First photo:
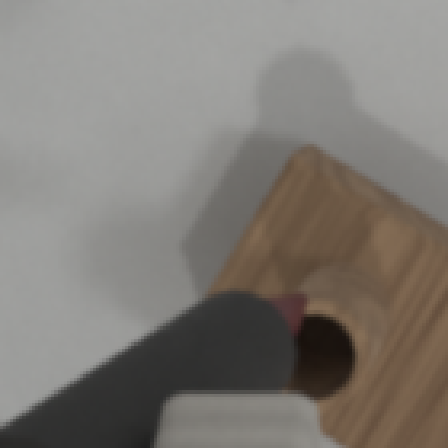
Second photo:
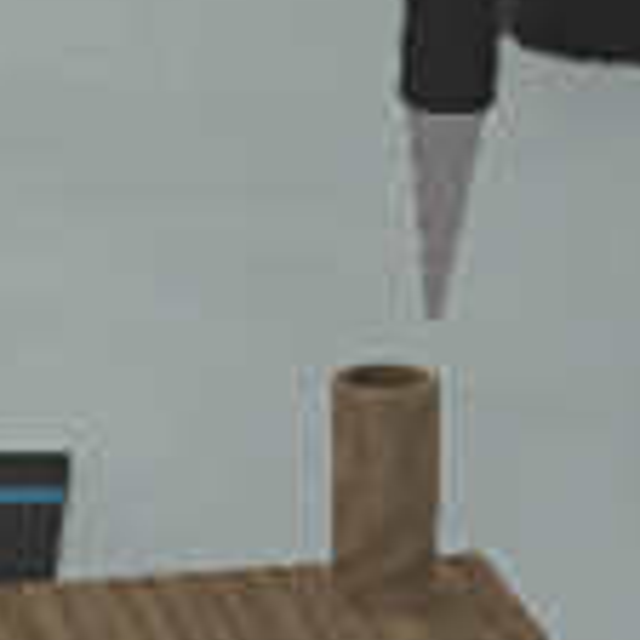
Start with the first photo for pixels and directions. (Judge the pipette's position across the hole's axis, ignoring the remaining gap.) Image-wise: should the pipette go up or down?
Down
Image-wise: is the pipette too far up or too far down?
Too far up
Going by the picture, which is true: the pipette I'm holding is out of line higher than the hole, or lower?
higher
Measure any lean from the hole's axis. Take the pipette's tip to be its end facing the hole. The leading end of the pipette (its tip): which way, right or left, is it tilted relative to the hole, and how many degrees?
Right, 5°
